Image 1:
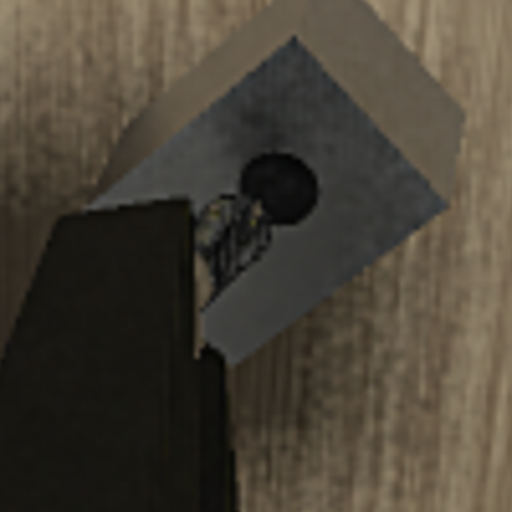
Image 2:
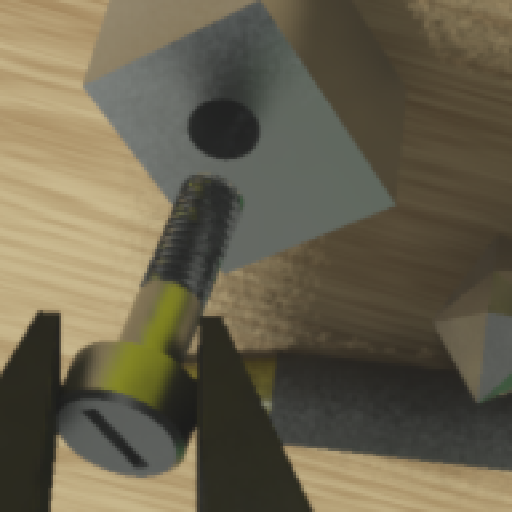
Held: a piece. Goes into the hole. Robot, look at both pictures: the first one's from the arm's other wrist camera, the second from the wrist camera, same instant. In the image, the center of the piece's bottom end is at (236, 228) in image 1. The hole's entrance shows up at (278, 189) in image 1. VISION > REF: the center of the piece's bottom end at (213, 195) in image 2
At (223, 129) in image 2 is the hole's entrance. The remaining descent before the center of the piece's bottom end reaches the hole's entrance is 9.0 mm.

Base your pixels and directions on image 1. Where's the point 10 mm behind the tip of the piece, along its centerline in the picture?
(202, 257)
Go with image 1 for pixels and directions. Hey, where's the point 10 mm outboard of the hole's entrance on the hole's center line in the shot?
(264, 230)
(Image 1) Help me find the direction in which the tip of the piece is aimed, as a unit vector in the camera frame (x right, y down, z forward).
[0.36, -0.37, 0.85]
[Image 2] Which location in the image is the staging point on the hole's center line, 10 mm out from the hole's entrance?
(212, 179)
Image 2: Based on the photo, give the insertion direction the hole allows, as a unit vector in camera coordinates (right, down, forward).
[0.14, -0.71, 0.69]
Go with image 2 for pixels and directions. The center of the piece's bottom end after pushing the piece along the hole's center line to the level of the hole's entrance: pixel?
(222, 151)
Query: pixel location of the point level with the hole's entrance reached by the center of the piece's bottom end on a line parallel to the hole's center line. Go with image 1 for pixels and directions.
(250, 191)
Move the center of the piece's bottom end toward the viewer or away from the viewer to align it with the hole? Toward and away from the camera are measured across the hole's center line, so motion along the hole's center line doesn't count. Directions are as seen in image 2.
Toward
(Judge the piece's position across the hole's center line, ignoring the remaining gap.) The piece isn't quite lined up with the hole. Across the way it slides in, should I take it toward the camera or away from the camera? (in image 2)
toward
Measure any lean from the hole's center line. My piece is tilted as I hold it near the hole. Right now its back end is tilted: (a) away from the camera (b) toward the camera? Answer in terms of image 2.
a
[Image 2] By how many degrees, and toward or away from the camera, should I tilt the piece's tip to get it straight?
11 degrees, away from the camera.
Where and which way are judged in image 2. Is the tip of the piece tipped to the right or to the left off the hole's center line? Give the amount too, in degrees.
Right, 7°
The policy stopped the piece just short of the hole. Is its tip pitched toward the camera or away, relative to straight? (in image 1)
Its tip is pitched away from the camera.
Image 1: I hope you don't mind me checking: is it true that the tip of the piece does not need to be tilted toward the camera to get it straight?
No
